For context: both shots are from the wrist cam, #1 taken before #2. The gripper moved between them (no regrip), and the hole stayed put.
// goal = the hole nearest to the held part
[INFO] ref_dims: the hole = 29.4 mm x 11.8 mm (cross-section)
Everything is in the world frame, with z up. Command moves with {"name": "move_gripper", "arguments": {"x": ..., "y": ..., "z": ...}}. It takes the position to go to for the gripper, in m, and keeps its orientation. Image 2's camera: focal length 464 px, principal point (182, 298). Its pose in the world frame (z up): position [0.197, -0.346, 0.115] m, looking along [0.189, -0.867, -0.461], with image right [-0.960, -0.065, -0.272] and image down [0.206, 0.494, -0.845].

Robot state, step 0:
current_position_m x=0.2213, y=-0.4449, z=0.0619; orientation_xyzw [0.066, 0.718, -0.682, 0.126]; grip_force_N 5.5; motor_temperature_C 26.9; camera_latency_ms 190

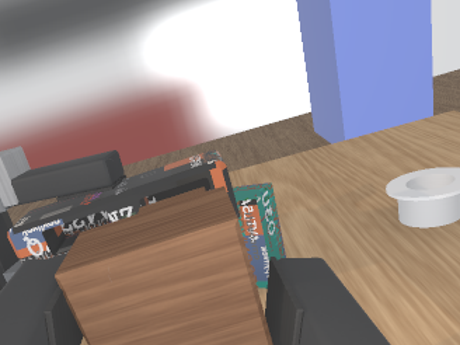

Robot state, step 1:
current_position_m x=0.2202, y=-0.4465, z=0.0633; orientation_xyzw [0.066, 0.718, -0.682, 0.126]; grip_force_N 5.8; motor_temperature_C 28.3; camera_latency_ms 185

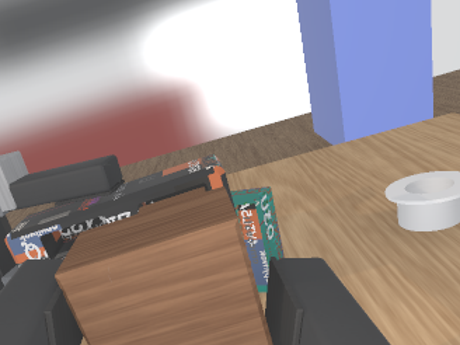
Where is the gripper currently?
x=0.2202, y=-0.4465, z=0.0633
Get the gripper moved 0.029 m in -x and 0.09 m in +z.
{"name": "move_gripper", "arguments": {"x": 0.1912, "y": -0.4465, "z": 0.1533}}
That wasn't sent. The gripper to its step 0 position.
{"name": "move_gripper", "arguments": {"x": 0.2213, "y": -0.4449, "z": 0.0619}}
